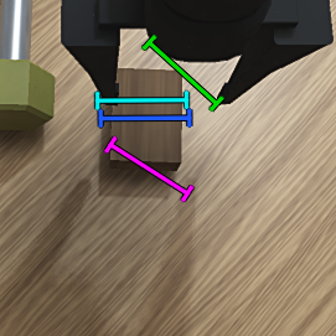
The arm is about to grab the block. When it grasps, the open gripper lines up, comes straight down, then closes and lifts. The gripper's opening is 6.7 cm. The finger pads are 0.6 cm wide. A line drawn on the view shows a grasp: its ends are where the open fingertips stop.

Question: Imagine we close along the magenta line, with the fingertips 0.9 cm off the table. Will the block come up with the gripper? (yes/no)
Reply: no
